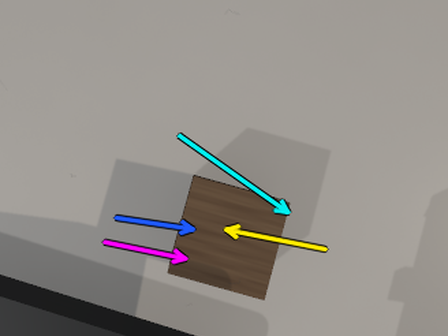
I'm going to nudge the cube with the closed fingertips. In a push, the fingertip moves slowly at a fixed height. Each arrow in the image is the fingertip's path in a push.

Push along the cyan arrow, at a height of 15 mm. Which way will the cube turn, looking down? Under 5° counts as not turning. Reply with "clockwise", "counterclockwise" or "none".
clockwise
